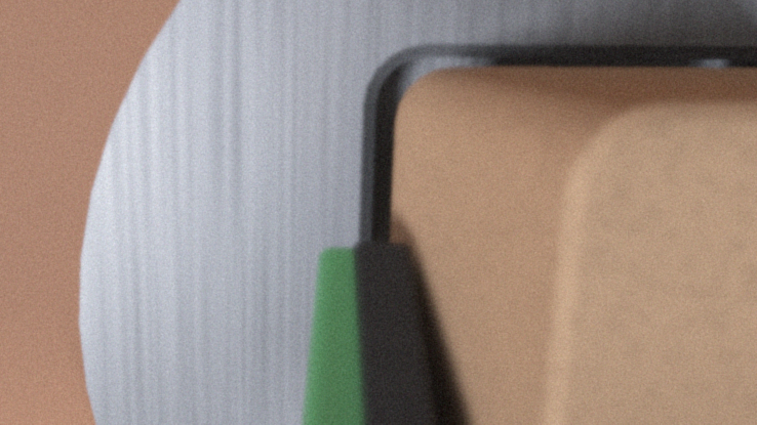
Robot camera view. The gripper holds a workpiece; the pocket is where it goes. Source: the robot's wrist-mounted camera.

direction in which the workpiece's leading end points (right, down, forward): [-0.12, -0.18, 0.98]
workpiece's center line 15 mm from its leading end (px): (680, 340)
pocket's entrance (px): (581, 269)
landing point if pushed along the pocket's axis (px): (580, 270)
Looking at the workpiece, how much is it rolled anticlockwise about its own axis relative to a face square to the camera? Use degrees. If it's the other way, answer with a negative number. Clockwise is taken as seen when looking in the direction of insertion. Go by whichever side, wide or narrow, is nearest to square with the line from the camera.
32
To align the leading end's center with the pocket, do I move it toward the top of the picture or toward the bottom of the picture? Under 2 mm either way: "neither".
neither
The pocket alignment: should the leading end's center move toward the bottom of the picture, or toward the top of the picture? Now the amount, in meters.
0.000 m
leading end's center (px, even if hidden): (602, 290)
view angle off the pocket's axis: 29°
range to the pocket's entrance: 11.3 cm
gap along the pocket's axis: 0.008 m
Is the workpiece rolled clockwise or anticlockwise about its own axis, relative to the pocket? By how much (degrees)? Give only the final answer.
0°
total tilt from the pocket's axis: 10°
